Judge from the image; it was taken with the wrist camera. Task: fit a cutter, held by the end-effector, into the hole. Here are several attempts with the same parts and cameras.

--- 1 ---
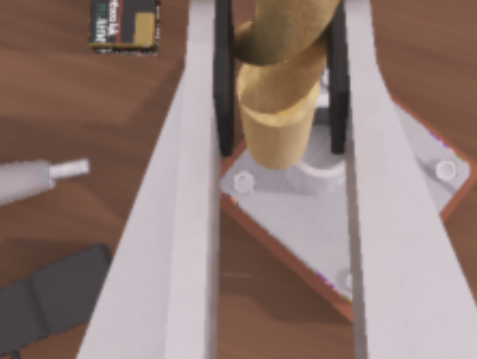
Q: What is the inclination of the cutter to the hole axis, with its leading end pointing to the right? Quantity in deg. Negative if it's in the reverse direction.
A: -0.7
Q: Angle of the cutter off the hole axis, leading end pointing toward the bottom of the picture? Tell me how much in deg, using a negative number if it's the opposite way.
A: +1.7
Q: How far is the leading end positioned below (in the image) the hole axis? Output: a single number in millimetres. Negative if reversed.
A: +2.2
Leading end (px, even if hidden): [276, 140]
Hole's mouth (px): [324, 135]

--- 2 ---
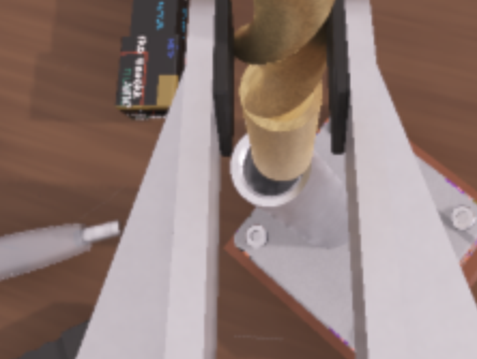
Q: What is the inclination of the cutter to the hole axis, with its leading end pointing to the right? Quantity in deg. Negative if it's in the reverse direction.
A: -13.0
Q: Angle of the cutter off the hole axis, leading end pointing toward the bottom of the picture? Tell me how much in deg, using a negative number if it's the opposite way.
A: -4.2
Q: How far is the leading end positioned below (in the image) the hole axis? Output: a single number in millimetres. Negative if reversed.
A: -0.5
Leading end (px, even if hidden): [282, 151]
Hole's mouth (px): [271, 164]

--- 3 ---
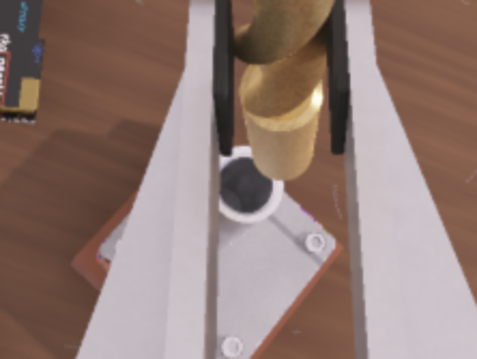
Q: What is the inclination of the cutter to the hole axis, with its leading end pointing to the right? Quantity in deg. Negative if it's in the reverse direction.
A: +15.3
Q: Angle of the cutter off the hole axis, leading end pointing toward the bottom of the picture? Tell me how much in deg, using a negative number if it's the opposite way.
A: -5.5
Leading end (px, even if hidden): [282, 151]
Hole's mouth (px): [246, 183]

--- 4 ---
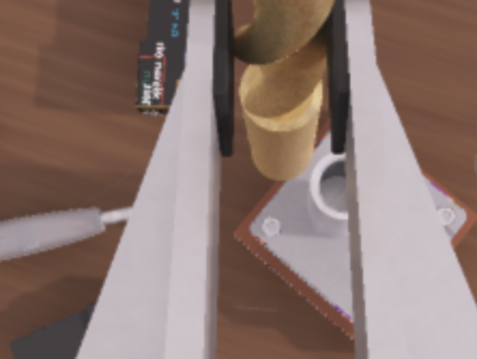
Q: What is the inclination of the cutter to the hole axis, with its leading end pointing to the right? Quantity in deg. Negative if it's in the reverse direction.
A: 0.0
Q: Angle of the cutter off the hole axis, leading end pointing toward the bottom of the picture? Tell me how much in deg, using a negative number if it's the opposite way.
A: 0.0
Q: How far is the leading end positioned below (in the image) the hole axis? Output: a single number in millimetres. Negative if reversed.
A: +0.7
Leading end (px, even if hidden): [282, 151]
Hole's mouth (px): [344, 184]

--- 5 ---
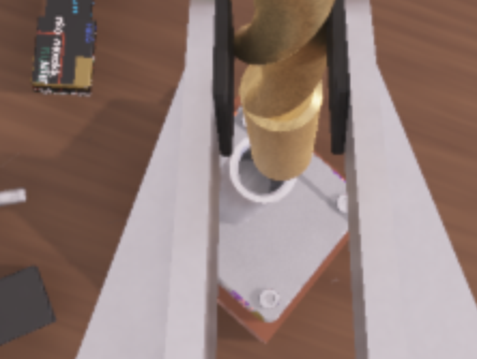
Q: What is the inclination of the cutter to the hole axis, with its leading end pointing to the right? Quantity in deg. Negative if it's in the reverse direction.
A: +9.4
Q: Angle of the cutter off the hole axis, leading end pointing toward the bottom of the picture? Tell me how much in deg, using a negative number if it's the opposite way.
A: +0.2
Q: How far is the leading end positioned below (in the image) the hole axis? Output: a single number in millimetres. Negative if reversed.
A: +4.0
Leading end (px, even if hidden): [282, 151]
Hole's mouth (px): [263, 167]

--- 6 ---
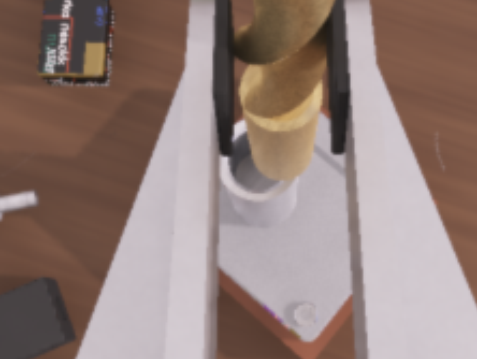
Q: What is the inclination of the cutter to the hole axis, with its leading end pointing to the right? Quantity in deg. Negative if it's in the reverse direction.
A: 0.0
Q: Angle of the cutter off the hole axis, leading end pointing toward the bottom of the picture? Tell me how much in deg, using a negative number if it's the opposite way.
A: 0.0
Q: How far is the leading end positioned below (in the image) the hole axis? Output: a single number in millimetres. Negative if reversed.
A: -0.2
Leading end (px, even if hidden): [282, 151]
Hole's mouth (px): [258, 158]
